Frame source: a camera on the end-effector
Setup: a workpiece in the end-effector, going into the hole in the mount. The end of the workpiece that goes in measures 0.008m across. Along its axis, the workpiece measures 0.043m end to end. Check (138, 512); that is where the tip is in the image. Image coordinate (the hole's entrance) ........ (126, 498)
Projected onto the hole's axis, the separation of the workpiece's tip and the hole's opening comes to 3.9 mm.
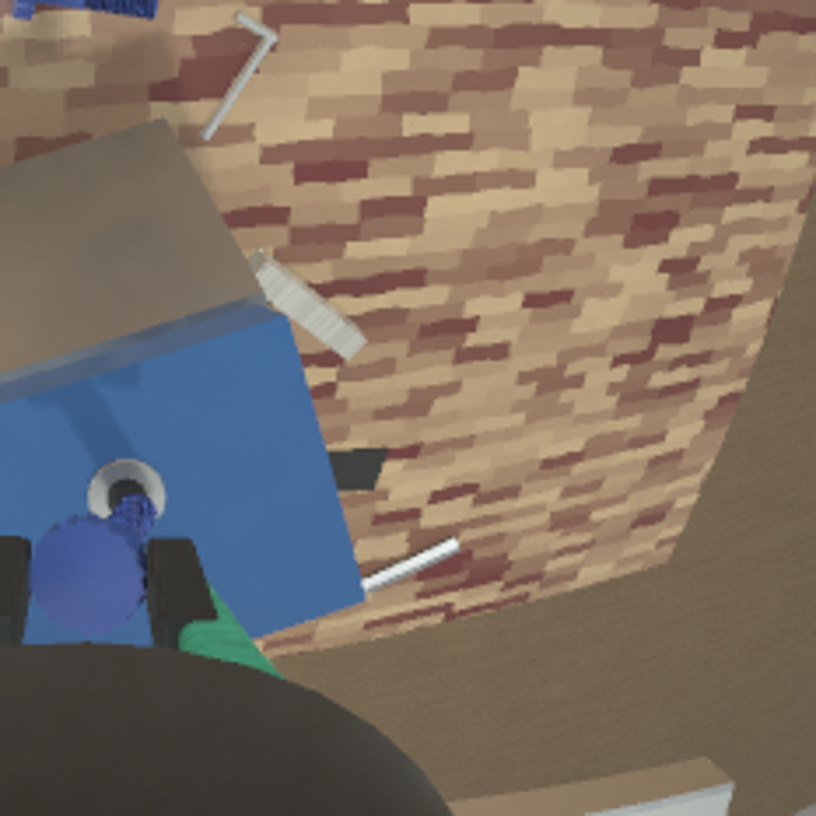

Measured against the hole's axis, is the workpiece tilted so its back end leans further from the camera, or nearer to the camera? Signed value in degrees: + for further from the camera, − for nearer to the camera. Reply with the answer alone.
-3
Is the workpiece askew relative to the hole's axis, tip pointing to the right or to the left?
right
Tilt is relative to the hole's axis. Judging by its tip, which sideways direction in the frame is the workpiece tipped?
Right
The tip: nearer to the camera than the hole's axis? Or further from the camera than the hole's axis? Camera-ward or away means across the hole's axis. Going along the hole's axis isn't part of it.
further
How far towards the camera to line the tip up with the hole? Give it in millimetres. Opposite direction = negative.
2.1
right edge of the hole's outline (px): (146, 495)
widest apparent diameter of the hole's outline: 41 px
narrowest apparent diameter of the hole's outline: 39 px
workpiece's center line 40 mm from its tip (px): (89, 573)
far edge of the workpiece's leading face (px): (140, 530)
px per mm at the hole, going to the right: 5.0
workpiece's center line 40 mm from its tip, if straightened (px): (149, 578)
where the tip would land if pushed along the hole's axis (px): (137, 507)
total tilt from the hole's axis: 14°
